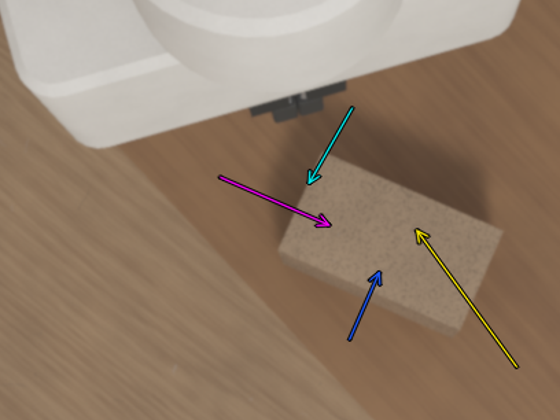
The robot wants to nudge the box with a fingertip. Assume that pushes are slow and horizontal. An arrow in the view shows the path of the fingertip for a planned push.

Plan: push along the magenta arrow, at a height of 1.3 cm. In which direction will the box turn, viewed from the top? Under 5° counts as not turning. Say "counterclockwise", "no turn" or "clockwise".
no turn
